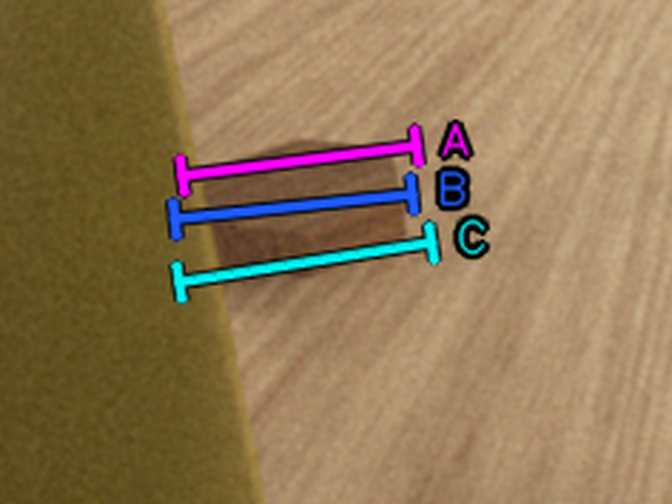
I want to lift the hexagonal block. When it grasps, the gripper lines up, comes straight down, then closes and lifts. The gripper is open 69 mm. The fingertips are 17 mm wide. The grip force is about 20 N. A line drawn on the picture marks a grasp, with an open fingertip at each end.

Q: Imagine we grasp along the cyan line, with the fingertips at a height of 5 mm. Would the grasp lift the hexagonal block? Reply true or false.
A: false
